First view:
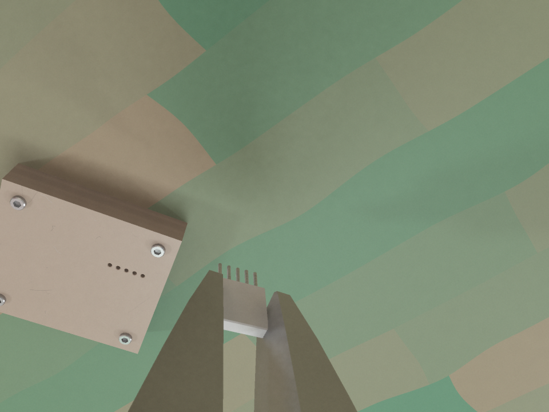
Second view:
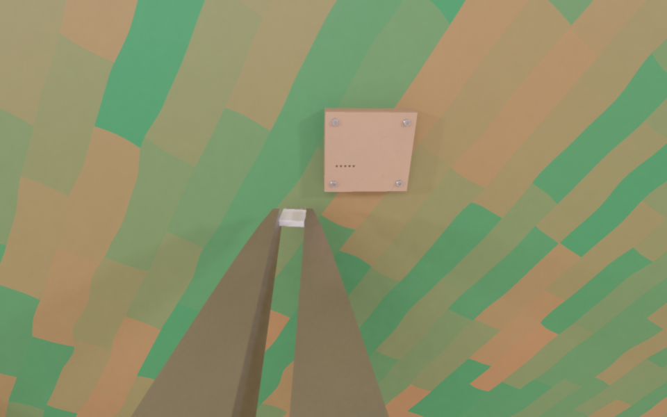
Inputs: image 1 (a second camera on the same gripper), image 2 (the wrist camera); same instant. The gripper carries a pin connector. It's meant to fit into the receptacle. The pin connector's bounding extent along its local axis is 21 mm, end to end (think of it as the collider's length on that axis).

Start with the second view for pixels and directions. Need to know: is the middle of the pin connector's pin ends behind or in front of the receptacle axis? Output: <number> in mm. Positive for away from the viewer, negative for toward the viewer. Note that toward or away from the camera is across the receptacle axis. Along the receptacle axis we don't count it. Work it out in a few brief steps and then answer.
The second view: tip at (297, 207), receptacle at (345, 166)
The first view: tip at (237, 268), receptacle at (126, 270)
Let g be the gap along the axis, d the offset away from the second view's camera, and s the offset to the right in the second view
s ≈ -30.5 mm
In the second view it looks 15.1 mm out along the axis: 0.37 g + 0.91 d + 0.19 s = 15.1
In the first view it looks -11.1 mm out along the axis: 0.63 g - 0.76 d + 0.12 s = -11.1
Solving: g = 10.7 mm, d = 18.6 mm
Answer: 18.6
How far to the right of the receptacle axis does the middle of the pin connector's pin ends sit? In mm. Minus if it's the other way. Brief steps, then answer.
Tip at (297, 207), receptacle at (345, 166)
Gap along the axis ≈ 10.6 mm
Pushed straight in, it lands at (297, 199)
Its miss has a component of 50.4 px to the left
Scale that way ≈ 1.65 px/mm
Offset = 50.4 / 1.65 = 30.5 mm
Answer: -30.5
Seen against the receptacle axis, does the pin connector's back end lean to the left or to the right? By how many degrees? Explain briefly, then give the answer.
Tip at (297, 207)
20 mm back along its center line: (291, 222)
If it were straight, that would be at (296, 224)
The difference has a component of 4.6 px to the left
At about 1.87 px/mm, that's 4.6 / 1.87 = 2.5 mm
Its back end leans asin(2.5 / 20) = 7° that way, so its tip points to the right
Answer: left, 7 deg
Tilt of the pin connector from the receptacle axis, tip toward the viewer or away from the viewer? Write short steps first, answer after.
Tip at (297, 207)
20 mm back along its center line: (291, 222)
If it were straight, that would be at (296, 224)
The difference has a component of 2.2 px toward the viewer
At about 1.61 px/mm, that's 2.2 / 1.61 = 1.4 mm
Its back end leans asin(1.4 / 20) = 4° that way, so its tip points away from the viewer
Answer: away
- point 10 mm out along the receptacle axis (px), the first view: (117, 291)
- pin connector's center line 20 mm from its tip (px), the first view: (239, 324)
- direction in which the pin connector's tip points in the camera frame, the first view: [-0.08, -0.58, 0.81]
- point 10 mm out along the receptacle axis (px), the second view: (347, 172)
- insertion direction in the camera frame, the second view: [-0.07, -0.47, 0.88]
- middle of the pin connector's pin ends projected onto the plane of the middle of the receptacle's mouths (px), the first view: (240, 247)
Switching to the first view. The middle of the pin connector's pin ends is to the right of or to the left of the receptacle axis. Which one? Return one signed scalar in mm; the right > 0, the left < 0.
30.2
